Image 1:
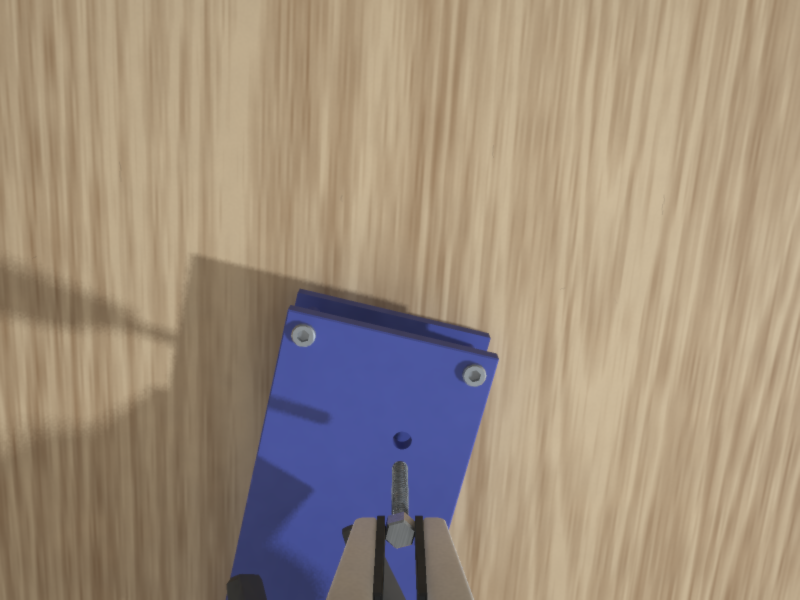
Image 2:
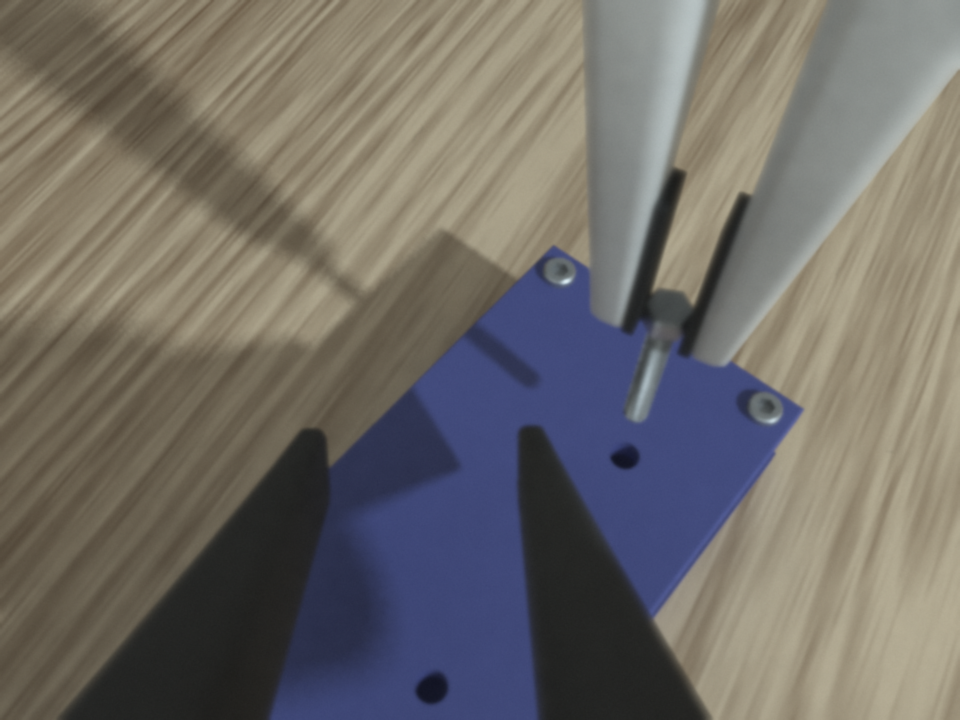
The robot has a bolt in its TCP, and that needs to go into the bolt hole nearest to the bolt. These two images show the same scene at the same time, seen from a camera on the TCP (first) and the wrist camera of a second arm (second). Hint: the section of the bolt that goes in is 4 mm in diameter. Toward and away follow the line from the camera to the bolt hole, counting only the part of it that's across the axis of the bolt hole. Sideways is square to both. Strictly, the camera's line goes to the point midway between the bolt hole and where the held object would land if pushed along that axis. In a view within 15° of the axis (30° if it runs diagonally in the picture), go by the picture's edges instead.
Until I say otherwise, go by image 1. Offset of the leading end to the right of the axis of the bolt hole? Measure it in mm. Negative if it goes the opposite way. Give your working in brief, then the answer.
Leading end at (400, 467), bolt hole at (402, 440)
Gap along the axis ≈ 15.7 mm
Pushed straight in, it lands at (400, 440)
Its miss has a component of 2.2 px to the left
Scale that way ≈ 3.67 px/mm
Offset = 2.2 / 3.67 = 0.6 mm
Answer: -0.6
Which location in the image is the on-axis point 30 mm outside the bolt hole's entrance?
(402, 496)
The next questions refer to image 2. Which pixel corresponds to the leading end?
(635, 412)
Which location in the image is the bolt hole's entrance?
(624, 455)
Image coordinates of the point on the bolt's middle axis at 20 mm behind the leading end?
(656, 346)
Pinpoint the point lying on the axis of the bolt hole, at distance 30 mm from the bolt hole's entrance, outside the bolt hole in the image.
(653, 368)
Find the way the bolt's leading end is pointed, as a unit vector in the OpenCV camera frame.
[-0.02, 0.51, 0.86]
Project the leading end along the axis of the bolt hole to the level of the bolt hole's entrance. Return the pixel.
(621, 454)
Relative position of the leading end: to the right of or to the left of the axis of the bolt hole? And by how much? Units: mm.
0.6 mm left
